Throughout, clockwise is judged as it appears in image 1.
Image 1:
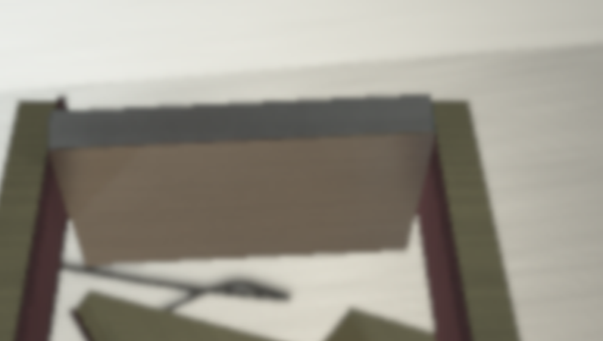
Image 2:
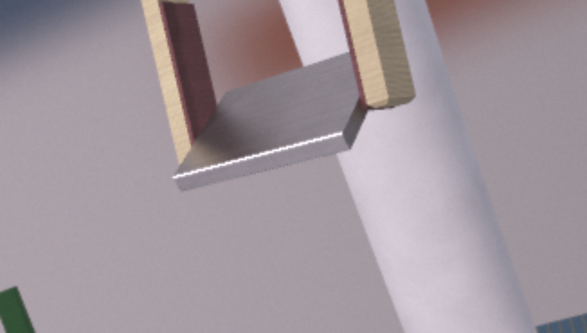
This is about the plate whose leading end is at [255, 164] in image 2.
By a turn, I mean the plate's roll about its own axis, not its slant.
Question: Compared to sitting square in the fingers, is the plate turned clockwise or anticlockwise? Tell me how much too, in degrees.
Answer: 2° anticlockwise
